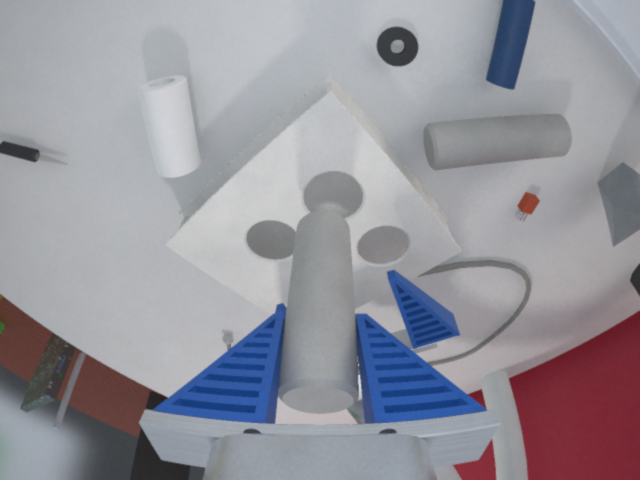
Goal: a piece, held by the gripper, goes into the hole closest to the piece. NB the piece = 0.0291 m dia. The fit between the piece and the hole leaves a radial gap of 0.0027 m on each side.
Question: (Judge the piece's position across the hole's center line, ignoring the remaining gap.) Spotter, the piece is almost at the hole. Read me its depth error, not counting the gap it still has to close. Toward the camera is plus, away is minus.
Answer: -8.2 mm
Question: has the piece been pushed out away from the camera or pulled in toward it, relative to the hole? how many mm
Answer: pushed out away from the camera, 8.2 mm
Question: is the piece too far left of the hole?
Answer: yes
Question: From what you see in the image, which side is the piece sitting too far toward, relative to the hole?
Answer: The left
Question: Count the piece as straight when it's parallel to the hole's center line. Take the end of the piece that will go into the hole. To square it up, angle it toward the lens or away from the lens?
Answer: Toward the lens
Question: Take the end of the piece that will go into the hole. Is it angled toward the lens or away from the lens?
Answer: Away from the lens
